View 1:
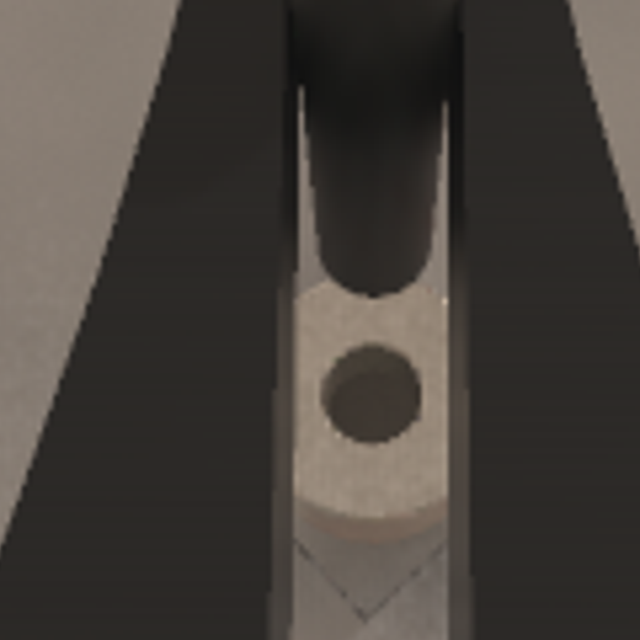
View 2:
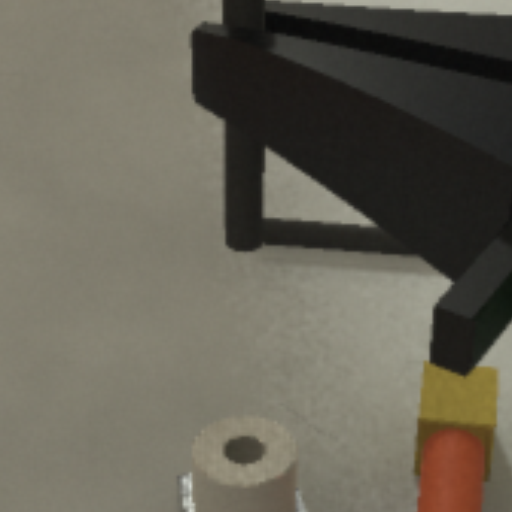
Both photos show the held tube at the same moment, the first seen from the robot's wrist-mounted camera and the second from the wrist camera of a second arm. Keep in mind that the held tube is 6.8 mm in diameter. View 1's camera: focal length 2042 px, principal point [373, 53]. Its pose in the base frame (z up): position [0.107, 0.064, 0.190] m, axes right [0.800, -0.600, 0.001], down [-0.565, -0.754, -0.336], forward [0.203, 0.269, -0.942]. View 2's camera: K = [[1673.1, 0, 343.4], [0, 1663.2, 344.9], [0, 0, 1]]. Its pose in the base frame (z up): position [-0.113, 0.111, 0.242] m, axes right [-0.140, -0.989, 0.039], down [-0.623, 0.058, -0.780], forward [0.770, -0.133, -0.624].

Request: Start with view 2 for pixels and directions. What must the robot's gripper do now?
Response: It's lined up and straight, so guide it straight in.
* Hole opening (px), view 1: [372, 394]
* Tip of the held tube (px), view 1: [374, 241]
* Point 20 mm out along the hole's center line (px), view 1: [372, 344]
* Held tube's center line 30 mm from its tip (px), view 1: [374, 74]
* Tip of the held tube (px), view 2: [244, 240]
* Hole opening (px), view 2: [244, 449]
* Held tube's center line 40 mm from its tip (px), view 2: [244, 36]
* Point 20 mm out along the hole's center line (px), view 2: [244, 369]
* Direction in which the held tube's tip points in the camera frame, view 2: [-0.04, 0.78, 0.63]
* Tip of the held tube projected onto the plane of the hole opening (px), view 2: [243, 448]
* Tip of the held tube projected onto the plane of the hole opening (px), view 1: [373, 391]
